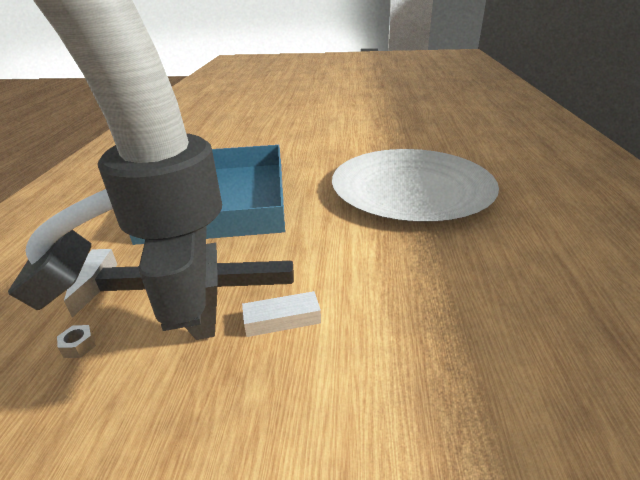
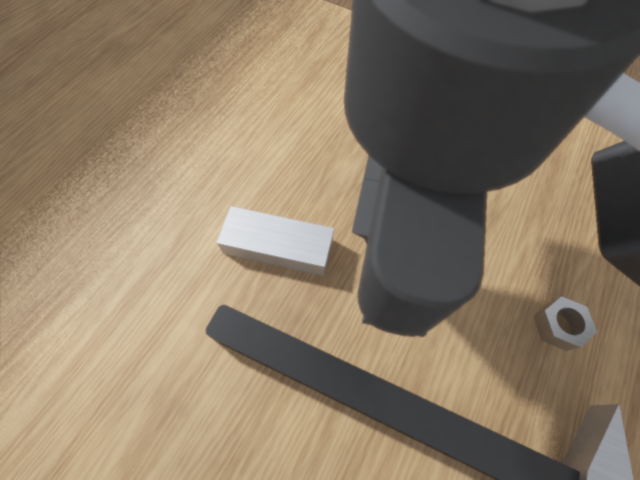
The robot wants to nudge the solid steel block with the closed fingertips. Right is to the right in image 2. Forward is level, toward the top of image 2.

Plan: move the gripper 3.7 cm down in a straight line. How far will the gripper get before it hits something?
About 0.4 cm
